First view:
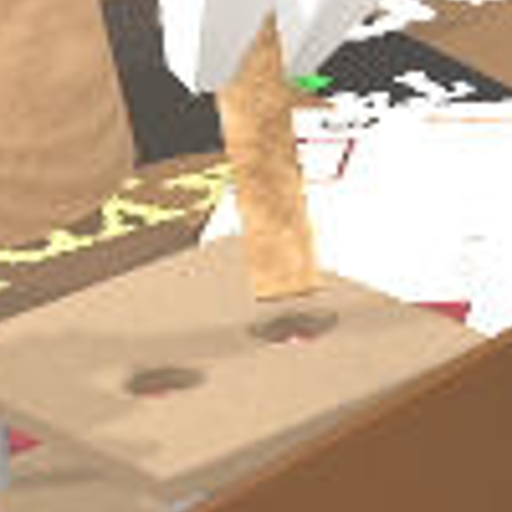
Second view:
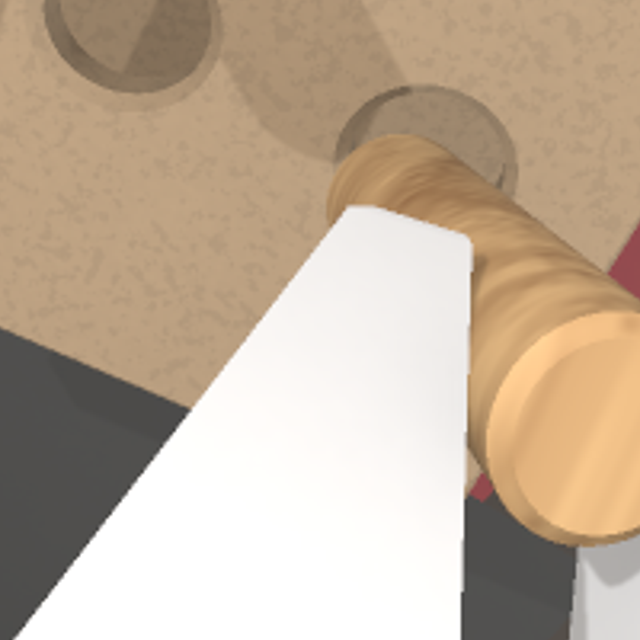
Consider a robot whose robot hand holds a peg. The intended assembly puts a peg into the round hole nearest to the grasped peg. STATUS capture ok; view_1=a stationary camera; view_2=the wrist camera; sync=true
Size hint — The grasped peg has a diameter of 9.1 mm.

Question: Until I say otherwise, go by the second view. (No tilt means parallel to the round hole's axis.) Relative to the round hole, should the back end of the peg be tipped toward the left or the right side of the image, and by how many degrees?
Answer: Toward the left side, 14 degrees
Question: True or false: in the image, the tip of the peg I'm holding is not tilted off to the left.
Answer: False
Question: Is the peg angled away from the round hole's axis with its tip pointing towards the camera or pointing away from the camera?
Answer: away
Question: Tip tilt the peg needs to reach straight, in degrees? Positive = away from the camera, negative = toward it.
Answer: -16°
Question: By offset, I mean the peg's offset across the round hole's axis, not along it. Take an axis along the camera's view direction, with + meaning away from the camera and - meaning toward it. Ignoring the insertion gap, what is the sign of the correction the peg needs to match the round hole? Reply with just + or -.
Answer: -
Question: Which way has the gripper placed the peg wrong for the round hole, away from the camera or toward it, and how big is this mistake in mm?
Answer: Away from the camera, 0.7 mm.
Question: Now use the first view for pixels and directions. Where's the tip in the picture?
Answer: (287, 298)
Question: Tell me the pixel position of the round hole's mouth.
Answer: (293, 323)
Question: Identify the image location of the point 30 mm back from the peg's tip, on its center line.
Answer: (247, 65)
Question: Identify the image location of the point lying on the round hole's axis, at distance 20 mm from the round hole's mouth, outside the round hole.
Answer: (276, 179)
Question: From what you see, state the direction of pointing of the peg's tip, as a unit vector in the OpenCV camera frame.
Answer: [0.17, 0.98, 0.11]
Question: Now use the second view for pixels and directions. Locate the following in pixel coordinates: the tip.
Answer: (397, 202)
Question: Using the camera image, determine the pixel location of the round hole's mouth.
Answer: (426, 170)
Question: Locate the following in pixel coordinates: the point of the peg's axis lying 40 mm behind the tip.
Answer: (598, 421)
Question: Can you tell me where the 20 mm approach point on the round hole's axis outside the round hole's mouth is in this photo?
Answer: (392, 322)
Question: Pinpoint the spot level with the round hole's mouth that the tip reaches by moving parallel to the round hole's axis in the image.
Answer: (404, 175)
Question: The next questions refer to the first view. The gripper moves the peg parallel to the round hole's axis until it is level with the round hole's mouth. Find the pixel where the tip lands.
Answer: (291, 328)
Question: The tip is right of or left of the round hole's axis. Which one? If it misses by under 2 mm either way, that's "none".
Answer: none
